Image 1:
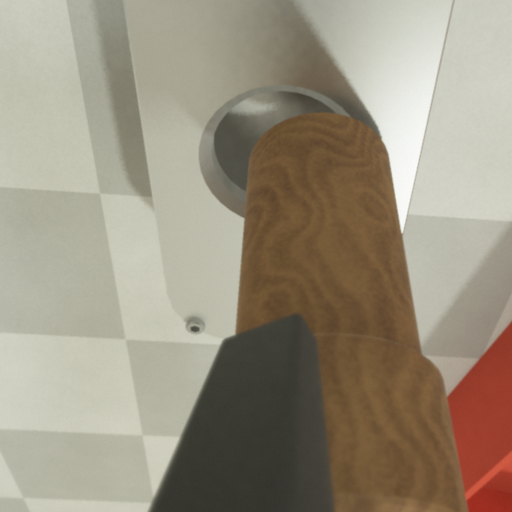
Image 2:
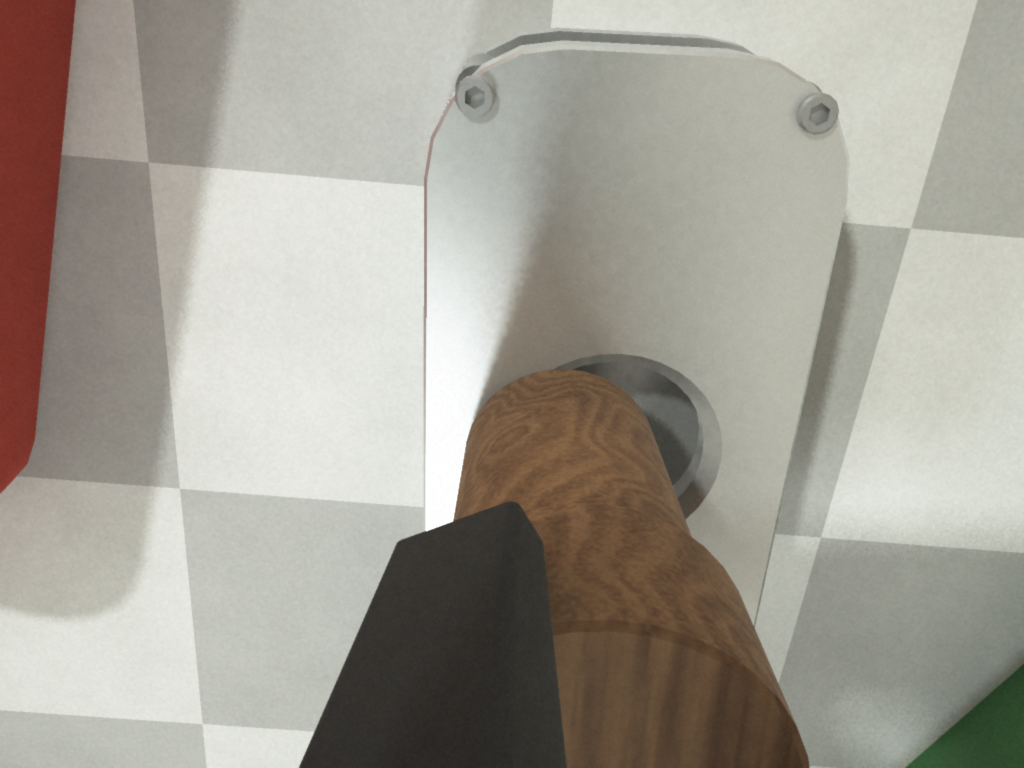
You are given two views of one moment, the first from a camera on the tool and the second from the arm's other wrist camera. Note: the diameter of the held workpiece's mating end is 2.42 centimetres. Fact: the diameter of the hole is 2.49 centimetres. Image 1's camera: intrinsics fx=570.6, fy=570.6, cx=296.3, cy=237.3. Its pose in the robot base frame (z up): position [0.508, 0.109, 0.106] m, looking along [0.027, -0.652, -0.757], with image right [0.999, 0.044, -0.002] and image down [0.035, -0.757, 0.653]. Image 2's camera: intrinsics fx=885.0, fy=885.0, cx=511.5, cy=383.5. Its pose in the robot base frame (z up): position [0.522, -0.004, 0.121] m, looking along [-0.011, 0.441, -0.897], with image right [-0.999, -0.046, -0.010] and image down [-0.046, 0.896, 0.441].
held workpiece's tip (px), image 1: x=319, y=170
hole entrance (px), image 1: x=282, y=162
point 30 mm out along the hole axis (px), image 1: x=277, y=286
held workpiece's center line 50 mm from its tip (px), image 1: x=331, y=466
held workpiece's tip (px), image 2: x=560, y=460
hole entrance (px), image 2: x=609, y=456
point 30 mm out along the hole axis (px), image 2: x=636, y=613
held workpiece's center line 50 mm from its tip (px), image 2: x=586, y=730
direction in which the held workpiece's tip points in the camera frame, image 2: [0.01, -0.31, 0.95]
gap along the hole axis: 1.8 mm
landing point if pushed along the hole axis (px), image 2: x=559, y=453
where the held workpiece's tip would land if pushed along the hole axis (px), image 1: x=318, y=164
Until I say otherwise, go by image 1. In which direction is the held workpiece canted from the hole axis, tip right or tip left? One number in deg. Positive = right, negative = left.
-0.2
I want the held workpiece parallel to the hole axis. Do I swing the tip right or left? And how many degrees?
right, 0.2°
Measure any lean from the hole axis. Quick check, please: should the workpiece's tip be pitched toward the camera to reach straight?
No
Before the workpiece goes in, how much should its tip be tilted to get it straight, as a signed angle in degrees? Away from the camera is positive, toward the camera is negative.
+8.0°
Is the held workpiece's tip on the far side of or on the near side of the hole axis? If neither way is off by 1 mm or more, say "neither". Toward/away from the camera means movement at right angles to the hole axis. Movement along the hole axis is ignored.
neither
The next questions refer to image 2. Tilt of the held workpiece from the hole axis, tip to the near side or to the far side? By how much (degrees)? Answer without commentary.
far side, 8.0°
